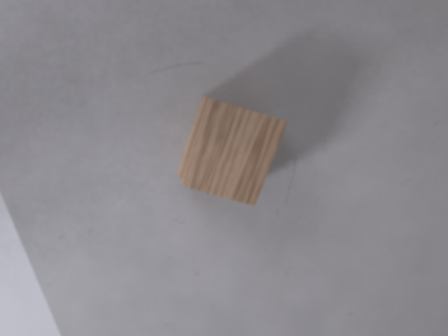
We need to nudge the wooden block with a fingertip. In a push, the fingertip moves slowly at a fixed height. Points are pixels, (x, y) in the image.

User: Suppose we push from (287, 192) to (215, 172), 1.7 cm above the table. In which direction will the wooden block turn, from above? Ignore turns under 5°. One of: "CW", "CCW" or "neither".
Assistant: CW
